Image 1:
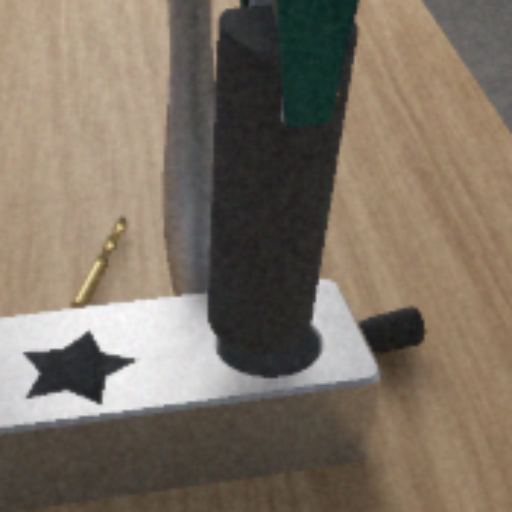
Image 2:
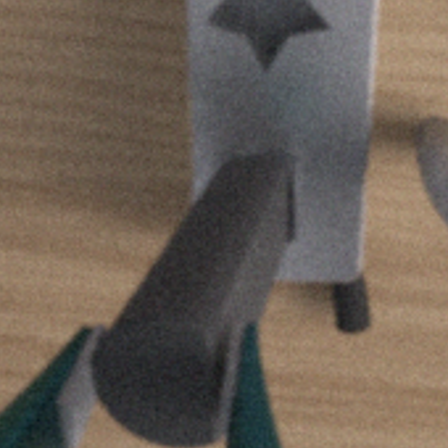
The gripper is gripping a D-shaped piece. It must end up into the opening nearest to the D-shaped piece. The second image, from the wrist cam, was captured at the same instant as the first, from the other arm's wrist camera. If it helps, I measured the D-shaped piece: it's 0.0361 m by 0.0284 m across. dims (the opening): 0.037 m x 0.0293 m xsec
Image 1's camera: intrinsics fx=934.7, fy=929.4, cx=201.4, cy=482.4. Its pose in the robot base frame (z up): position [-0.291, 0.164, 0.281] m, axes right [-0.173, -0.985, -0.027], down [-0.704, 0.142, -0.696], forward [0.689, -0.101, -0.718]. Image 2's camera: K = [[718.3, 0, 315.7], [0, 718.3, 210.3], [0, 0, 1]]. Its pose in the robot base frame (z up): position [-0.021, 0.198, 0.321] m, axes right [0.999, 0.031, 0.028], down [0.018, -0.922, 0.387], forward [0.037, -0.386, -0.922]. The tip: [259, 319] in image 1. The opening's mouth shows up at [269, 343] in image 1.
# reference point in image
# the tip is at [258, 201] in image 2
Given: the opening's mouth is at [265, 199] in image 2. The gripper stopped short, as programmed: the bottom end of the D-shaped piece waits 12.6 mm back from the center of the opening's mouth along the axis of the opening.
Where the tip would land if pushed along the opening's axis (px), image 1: [258, 348]
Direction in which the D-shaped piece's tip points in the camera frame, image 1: [-0.02, 0.59, 0.80]

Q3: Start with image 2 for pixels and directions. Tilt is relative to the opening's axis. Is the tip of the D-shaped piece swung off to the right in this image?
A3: Yes.

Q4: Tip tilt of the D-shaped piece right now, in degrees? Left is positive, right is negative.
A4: -8°
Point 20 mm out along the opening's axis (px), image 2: [263, 221]
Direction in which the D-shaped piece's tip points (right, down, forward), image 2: [0.11, -0.40, 0.91]

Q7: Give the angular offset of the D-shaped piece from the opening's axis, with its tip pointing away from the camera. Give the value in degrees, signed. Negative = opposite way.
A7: -2

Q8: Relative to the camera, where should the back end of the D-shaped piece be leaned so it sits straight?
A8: Toward the camera
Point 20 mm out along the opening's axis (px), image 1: [270, 296]
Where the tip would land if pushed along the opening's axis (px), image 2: [259, 188]
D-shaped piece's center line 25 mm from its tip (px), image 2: [243, 232]

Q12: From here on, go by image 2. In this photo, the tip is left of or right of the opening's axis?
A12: Left

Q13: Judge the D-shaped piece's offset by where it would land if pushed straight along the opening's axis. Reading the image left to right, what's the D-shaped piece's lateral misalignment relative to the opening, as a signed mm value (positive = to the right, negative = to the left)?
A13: -3 mm

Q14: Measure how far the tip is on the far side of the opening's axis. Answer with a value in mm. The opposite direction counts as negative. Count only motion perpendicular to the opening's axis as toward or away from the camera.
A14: -4

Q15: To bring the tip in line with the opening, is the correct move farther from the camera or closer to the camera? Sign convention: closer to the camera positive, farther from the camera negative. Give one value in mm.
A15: -4

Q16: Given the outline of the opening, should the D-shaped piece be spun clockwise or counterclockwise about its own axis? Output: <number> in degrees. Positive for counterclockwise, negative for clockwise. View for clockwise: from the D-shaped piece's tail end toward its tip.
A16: -2

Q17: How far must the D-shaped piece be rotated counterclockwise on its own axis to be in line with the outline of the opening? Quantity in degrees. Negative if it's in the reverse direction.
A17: -2
